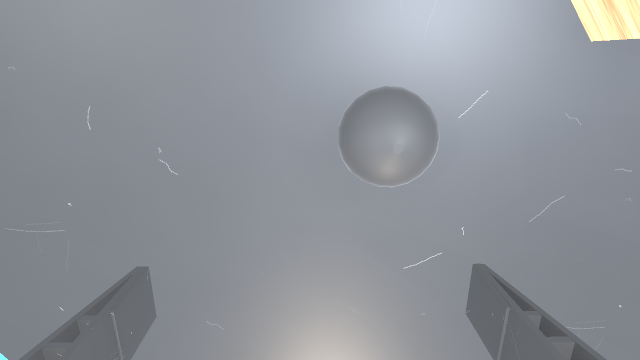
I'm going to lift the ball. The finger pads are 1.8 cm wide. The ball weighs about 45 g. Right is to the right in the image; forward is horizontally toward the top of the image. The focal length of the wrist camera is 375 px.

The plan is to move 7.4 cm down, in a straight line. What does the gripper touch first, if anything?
Nothing

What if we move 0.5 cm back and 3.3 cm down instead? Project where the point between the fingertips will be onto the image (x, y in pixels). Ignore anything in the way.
[312, 251]

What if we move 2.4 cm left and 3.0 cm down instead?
[250, 245]

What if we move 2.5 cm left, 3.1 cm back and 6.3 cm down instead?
[262, 270]

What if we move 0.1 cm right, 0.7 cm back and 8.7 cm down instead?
[313, 205]
